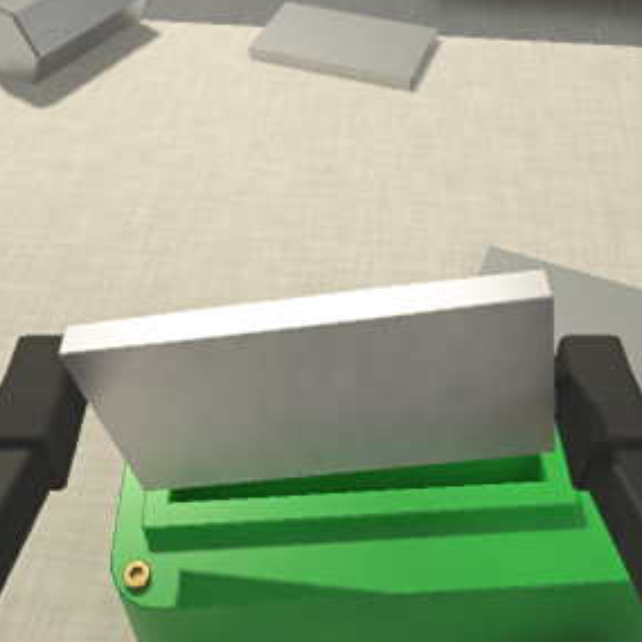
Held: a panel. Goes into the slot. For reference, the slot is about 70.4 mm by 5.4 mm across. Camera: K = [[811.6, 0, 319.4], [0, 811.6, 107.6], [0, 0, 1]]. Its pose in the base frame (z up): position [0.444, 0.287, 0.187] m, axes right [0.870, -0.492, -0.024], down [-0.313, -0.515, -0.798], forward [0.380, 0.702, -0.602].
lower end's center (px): x=343, y=459
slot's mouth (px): x=358, y=476
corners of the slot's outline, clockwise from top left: x=172, y=473, x=540, y=452, x=547, y=479, x=169, y=501
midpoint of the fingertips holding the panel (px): x=319, y=361
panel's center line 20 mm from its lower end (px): x=323, y=392
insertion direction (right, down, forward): [0.02, 0.80, 0.60]
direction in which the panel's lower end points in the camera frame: [0.18, 0.78, 0.60]
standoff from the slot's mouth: 1.63 cm
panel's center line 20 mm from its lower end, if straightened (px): x=343, y=390
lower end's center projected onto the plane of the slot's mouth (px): x=344, y=507
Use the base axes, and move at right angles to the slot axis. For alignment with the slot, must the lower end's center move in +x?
yes
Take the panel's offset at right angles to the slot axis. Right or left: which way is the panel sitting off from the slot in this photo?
left
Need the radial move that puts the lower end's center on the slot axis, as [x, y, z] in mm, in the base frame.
[5.2, 3.7, 0.0]
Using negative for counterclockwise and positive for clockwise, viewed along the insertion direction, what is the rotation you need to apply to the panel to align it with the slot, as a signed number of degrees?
-2.6°
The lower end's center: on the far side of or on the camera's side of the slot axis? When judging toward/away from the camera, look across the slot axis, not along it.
camera's side
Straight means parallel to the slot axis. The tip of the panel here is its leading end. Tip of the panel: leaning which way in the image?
Right
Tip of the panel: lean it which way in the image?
Left
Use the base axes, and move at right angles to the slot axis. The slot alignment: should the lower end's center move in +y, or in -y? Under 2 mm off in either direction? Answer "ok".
+y
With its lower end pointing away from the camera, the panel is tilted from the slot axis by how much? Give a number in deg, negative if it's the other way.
0.9
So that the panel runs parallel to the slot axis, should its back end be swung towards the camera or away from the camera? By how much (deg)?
0.9 degrees away
